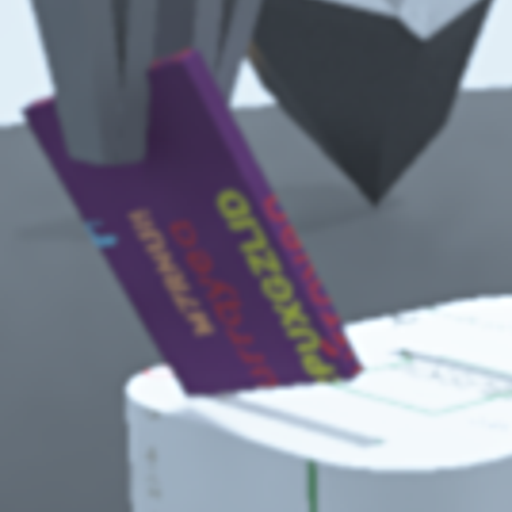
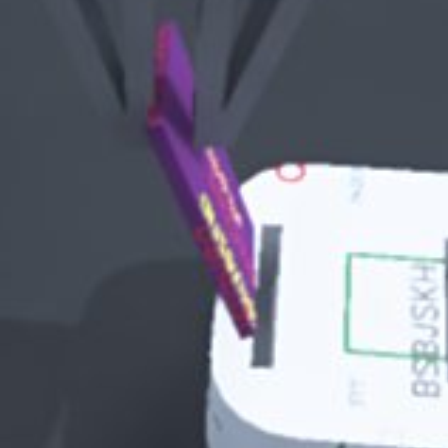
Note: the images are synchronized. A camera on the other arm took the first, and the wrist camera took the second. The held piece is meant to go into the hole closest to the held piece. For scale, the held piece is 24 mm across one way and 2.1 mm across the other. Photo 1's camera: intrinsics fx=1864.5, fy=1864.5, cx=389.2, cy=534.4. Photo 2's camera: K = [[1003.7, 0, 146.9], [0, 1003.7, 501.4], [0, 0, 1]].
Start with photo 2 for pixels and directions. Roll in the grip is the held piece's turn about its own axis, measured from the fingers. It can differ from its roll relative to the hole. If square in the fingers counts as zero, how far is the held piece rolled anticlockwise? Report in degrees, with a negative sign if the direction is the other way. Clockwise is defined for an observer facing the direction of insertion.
-4
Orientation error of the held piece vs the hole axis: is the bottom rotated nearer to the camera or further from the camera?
nearer
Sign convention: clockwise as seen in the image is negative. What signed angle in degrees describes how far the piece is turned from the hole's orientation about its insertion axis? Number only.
6
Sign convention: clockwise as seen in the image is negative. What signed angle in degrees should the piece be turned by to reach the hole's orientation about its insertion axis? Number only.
-6
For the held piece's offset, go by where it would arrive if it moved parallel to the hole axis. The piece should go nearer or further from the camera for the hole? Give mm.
Further, 1 mm.
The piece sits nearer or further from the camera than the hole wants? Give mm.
Nearer, 1 mm.
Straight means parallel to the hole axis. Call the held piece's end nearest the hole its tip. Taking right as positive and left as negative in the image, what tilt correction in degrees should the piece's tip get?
-24°
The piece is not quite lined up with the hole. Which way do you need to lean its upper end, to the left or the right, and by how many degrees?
To the right, 24°
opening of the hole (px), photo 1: (287, 418)
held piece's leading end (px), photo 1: (272, 386)
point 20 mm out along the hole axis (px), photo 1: (283, 210)
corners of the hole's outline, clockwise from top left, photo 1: (193, 396), (218, 390), (390, 441), (364, 448)
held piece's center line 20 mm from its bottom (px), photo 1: (170, 200)
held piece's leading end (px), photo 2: (248, 281)
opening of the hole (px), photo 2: (267, 293)
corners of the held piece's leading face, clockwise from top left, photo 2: (241, 231), (255, 227), (256, 337), (240, 342)
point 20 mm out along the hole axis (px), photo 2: (281, 193)
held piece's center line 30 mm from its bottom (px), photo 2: (165, 86)
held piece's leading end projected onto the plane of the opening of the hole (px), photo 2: (246, 299)
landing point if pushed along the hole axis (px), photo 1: (273, 426)
